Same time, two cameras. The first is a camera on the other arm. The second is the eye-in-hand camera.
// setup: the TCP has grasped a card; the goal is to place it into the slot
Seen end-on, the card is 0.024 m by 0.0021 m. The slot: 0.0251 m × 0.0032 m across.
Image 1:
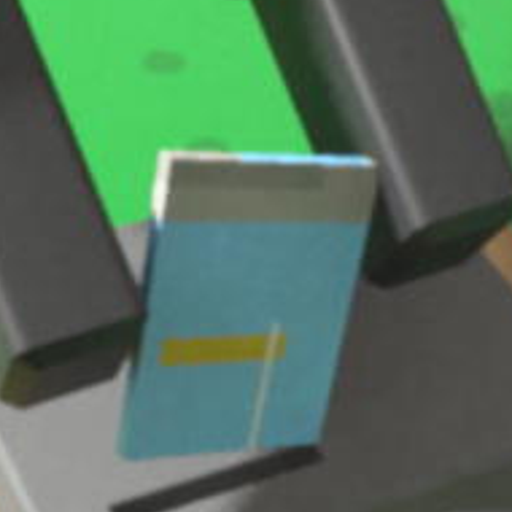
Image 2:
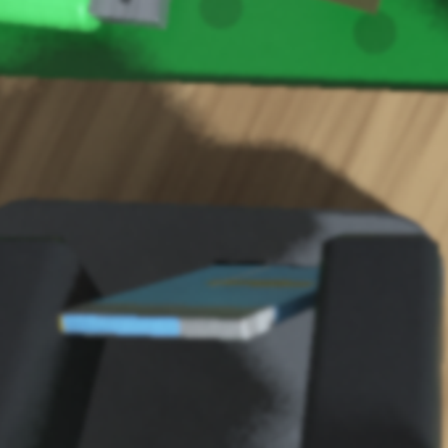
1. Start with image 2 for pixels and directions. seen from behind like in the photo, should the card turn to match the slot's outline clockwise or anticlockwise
clockwise

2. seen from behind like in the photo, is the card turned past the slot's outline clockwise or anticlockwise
anticlockwise

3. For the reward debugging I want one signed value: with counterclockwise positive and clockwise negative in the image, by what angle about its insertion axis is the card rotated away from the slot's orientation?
3°

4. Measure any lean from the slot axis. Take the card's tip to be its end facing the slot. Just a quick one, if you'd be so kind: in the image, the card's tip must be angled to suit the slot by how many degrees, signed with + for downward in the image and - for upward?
+12°

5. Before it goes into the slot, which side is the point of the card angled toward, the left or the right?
It's angled toward the right.

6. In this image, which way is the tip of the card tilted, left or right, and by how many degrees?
Right, 17 degrees

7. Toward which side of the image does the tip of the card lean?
Right
